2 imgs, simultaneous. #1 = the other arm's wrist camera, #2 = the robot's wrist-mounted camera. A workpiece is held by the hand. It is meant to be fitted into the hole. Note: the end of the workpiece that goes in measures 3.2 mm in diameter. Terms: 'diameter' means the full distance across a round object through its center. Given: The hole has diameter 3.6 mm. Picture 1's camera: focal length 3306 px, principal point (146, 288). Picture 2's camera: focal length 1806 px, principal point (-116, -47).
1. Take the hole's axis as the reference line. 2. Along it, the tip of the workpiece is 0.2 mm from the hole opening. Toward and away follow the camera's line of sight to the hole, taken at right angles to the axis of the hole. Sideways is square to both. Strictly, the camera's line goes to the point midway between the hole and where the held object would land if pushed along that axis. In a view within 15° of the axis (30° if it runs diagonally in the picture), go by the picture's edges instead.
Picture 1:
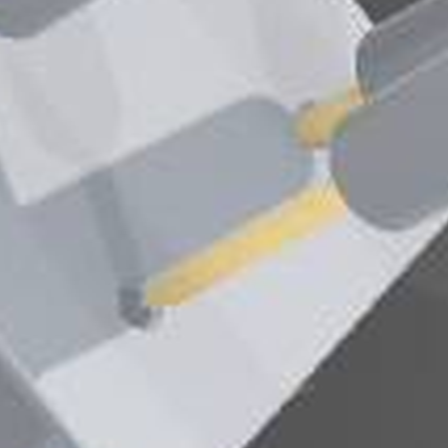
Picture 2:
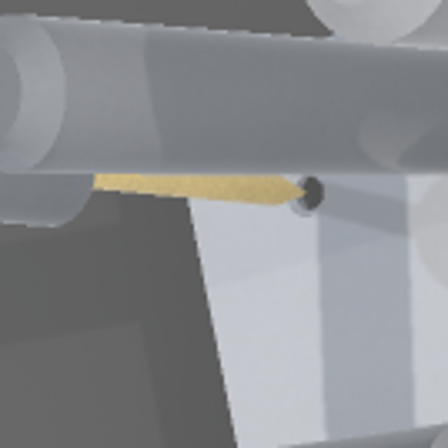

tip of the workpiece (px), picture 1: (141, 304)
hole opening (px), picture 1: (140, 305)
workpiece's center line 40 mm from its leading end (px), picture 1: (408, 154)
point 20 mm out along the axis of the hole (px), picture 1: (279, 234)
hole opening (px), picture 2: (304, 192)
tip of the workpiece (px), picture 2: (303, 193)
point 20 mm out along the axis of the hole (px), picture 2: (172, 193)
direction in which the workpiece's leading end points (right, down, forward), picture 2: [0.76, 0.15, 0.64]
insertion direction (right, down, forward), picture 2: [0.78, 0.08, 0.62]
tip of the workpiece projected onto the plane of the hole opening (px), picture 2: (304, 193)
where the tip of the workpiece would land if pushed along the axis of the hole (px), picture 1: (140, 305)

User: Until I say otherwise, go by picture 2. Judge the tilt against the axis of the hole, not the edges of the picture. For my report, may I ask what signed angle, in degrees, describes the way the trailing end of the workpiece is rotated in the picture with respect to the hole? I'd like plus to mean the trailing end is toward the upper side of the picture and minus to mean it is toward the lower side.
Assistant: +4°

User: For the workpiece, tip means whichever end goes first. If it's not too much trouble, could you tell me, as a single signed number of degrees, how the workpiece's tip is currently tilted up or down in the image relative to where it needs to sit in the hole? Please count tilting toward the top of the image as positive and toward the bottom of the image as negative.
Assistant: -4°

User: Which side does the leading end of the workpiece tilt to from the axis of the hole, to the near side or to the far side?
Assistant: far side

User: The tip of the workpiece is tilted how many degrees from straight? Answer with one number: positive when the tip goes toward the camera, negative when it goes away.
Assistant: -2°

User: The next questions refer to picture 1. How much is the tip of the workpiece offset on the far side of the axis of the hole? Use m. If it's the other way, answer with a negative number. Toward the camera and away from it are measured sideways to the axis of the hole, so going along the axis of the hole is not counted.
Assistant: 0.0000
